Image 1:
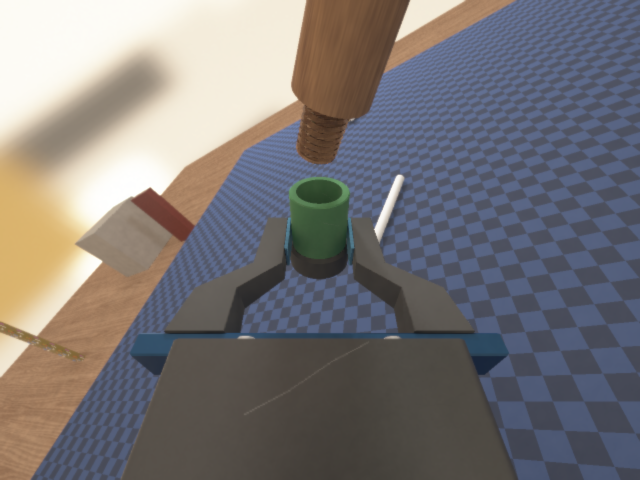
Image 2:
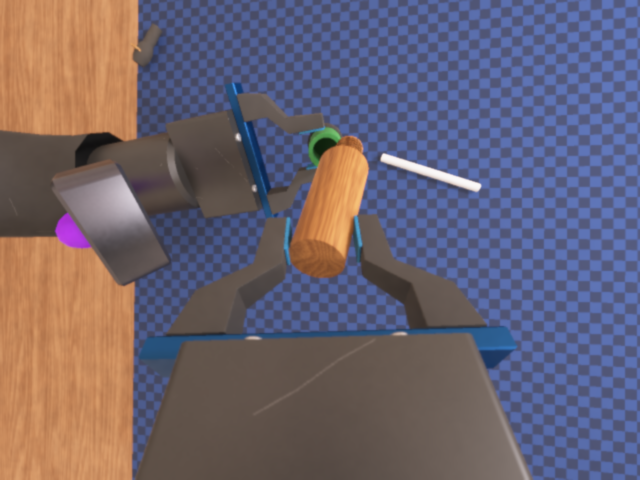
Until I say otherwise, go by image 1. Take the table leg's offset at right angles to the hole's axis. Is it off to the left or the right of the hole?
left
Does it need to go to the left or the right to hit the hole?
right
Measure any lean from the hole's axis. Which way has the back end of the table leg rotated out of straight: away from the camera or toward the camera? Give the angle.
Toward the camera, 15°
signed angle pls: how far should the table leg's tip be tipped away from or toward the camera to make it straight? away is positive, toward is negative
-15°
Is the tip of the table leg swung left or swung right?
It's swung left.
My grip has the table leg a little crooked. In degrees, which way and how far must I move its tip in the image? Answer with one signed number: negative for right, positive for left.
-13°
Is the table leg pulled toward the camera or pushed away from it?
pushed
